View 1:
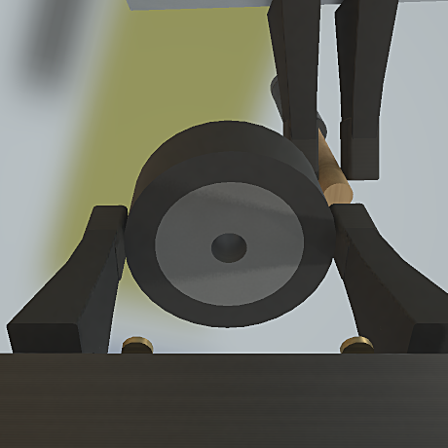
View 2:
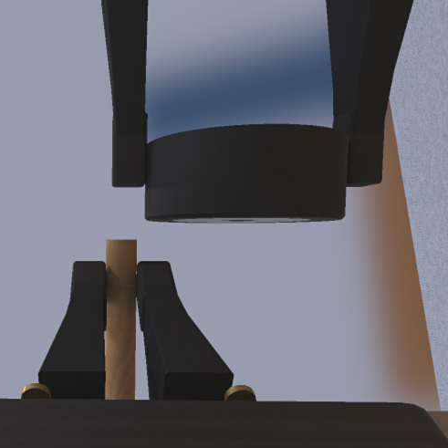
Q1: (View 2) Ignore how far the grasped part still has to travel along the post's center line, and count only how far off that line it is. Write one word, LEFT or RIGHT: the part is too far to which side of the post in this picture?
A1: RIGHT
